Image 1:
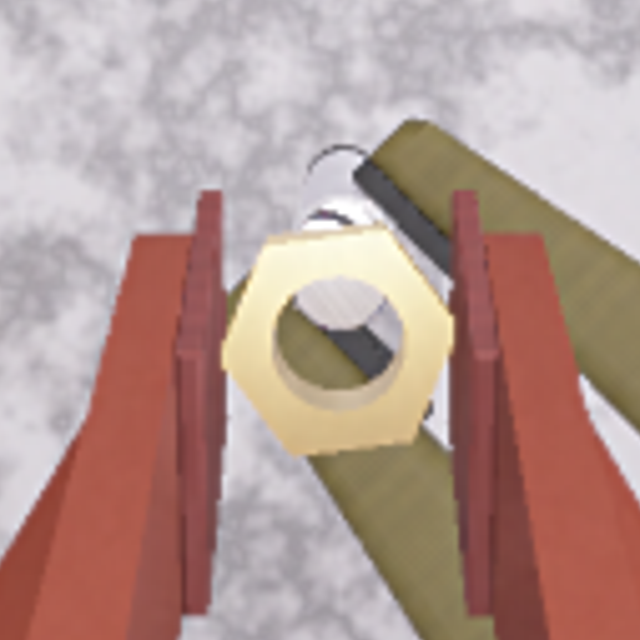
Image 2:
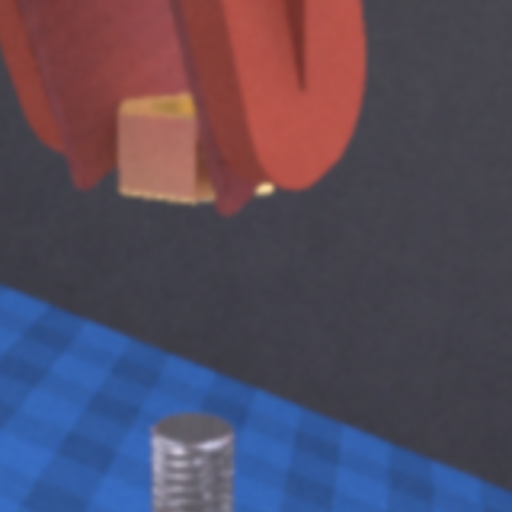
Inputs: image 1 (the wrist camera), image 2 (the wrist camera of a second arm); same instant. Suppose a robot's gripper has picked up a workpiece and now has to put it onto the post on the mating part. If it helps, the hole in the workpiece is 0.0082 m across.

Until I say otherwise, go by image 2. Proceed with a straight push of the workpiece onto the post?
Yes. It's lined up and straight, so push it straight on.
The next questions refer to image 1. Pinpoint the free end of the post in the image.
(340, 280)
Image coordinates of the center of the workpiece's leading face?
(338, 326)
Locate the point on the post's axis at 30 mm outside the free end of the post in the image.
(337, 342)
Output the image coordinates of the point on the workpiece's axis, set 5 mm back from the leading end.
(338, 339)
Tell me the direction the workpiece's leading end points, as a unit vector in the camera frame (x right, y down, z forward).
[0.00, 0.06, 1.00]
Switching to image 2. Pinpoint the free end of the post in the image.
(192, 428)
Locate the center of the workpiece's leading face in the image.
(194, 183)
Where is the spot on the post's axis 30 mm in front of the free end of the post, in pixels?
(195, 109)
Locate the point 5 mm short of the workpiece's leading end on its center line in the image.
(195, 127)
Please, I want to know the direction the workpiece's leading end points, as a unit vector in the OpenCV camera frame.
[0.03, 0.94, 0.33]
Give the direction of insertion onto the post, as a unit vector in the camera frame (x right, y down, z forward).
[0.03, 0.95, 0.33]
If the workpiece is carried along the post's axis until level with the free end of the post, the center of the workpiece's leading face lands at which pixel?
(192, 428)
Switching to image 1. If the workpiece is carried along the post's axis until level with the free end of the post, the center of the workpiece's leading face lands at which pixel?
(340, 280)
